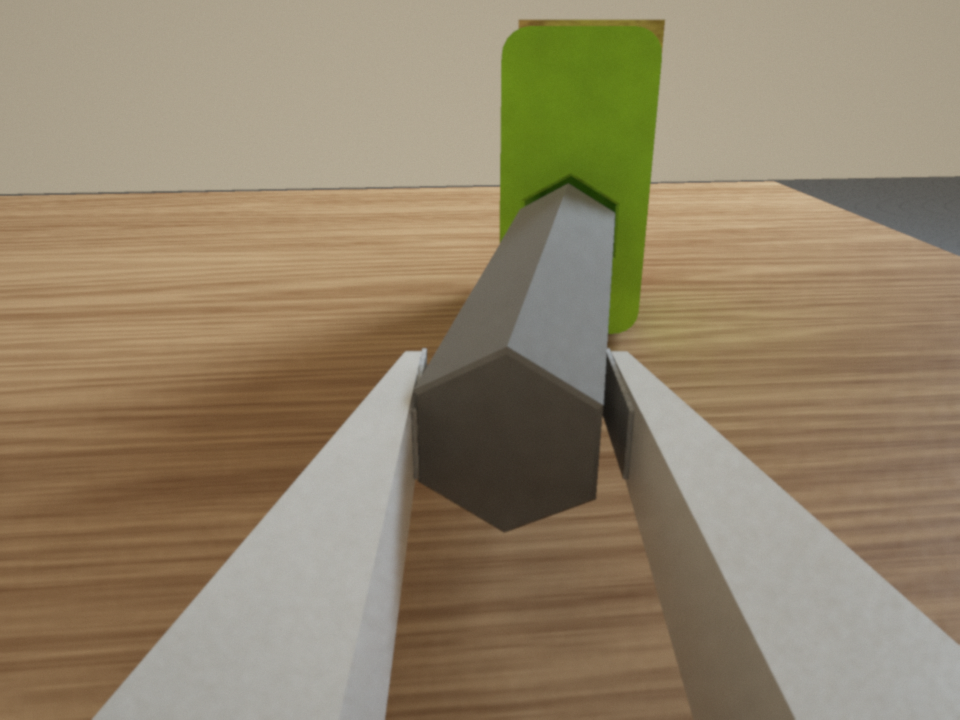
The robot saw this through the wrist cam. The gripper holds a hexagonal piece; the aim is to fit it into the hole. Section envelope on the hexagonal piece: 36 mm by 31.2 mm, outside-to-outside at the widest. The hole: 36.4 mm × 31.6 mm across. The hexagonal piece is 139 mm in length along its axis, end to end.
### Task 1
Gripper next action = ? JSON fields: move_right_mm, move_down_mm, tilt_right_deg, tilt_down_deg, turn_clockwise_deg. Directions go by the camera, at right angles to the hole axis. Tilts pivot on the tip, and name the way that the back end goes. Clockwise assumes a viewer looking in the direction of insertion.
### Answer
{"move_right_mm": 0.1, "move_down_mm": -0.1, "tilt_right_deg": 0, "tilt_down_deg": 0, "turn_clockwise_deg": 0}
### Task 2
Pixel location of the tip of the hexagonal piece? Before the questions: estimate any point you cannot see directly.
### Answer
[565, 237]
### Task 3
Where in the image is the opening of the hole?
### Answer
[568, 229]
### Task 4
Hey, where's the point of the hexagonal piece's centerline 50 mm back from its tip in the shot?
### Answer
[552, 283]
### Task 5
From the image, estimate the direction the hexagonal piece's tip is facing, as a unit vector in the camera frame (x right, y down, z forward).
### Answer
[0.18, -0.40, 0.90]
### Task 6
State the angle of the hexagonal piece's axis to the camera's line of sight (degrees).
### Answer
15°
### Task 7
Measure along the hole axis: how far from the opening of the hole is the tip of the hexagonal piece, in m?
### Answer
Hard to tell from nearly end-on: roughly 0.000 to 0.027 m. A side view would settle it.
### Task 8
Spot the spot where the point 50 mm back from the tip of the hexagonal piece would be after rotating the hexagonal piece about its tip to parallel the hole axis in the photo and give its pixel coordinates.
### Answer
[552, 282]
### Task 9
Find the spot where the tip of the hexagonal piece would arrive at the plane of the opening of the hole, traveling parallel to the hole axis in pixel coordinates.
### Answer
[568, 229]
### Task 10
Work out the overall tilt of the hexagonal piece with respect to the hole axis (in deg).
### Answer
0°
